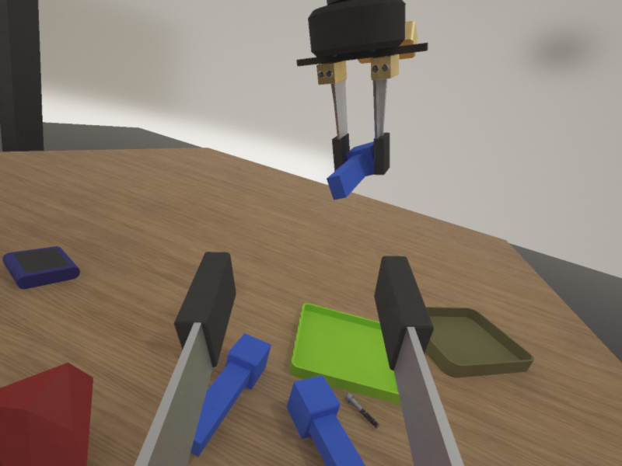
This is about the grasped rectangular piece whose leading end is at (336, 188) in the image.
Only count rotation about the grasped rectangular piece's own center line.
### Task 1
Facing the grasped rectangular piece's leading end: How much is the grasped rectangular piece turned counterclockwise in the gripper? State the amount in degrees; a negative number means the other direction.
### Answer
15

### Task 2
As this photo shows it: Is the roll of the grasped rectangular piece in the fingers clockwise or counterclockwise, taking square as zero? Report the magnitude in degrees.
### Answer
15° counterclockwise
